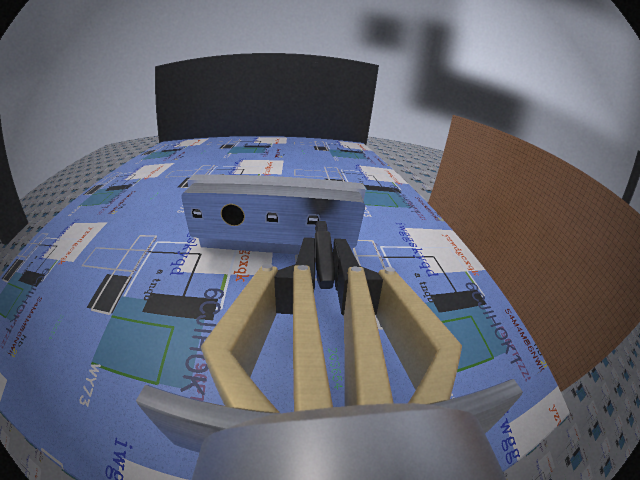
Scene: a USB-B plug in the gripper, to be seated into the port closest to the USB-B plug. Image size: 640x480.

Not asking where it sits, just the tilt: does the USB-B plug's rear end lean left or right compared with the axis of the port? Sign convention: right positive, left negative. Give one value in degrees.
2
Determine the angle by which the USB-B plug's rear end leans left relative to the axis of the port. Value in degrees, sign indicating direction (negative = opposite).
-2
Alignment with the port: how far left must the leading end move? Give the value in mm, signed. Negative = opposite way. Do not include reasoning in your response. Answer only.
5.5
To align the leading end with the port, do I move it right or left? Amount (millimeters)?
5.5 mm left
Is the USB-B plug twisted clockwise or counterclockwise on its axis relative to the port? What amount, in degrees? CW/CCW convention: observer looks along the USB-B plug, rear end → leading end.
3° counterclockwise
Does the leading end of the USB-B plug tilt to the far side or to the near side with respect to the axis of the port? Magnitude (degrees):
10° to the near side
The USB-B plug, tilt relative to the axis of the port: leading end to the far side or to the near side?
near side
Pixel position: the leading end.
(321, 224)
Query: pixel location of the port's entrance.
(313, 220)
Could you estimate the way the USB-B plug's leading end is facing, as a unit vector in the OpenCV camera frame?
[-0.06, -0.71, 0.70]
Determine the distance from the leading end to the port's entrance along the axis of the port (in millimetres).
8.3
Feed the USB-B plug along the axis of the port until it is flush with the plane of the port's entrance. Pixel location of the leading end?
(320, 218)
